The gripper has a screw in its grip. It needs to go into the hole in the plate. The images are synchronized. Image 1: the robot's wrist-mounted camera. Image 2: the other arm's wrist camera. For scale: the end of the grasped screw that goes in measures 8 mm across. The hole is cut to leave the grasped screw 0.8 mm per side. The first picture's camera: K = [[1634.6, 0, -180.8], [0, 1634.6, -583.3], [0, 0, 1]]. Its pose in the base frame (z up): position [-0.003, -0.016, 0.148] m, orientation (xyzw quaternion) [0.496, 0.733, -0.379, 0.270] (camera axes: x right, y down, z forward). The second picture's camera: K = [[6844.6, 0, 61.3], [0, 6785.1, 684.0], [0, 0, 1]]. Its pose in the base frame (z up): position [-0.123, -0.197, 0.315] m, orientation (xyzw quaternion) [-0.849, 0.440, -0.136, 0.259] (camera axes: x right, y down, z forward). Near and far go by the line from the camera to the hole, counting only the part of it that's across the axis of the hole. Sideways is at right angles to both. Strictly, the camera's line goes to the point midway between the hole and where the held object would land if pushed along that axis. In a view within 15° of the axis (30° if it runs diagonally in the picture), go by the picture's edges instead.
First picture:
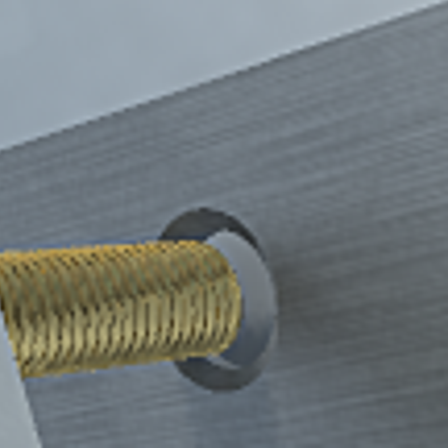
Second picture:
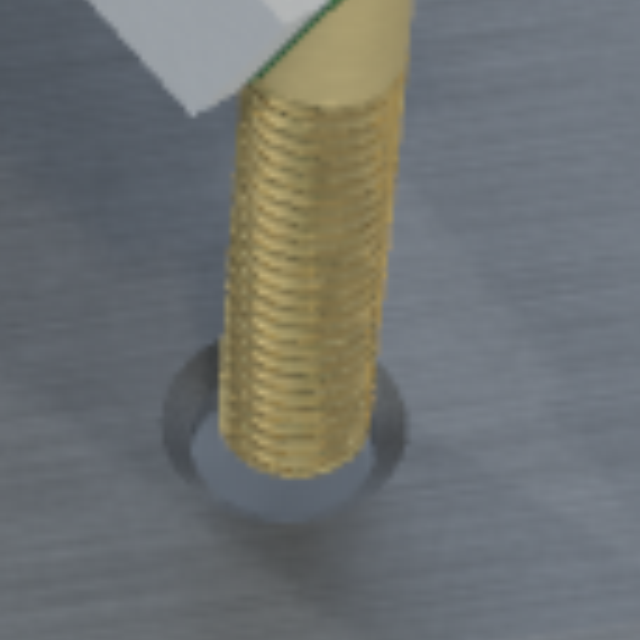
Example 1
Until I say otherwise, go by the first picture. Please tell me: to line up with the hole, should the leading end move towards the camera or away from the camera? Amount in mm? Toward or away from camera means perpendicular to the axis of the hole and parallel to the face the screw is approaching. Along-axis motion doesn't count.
towards, 0.5 mm

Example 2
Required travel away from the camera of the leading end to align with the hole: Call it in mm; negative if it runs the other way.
-0.5

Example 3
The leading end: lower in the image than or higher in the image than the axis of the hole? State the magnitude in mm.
higher, 0.1 mm

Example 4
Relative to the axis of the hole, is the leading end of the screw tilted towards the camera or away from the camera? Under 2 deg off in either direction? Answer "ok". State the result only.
ok

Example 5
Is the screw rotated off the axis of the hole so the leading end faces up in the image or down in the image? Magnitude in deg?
up, 2.2 deg

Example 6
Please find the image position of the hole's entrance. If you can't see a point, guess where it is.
(211, 298)

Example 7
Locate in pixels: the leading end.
(203, 296)

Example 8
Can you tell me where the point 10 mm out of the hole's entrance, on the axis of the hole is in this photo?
(125, 300)

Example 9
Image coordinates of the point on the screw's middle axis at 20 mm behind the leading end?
(18, 314)

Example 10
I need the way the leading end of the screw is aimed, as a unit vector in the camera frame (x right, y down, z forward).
[0.78, 0.25, 0.57]

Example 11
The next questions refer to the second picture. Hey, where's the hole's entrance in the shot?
(284, 423)

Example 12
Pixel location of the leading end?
(293, 421)

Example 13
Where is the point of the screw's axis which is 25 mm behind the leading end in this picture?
(321, 98)

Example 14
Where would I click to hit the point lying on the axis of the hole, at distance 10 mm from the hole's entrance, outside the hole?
(290, 305)

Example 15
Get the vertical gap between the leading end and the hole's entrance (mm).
0.3 mm

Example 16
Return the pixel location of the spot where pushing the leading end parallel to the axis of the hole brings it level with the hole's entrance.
(293, 425)

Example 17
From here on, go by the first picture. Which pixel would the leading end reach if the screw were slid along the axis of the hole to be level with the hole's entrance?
(206, 296)

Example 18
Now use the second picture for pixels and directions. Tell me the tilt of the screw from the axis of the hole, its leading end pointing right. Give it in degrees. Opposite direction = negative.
-1.1

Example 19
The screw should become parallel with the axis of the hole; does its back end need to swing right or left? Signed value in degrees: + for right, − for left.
-1.1
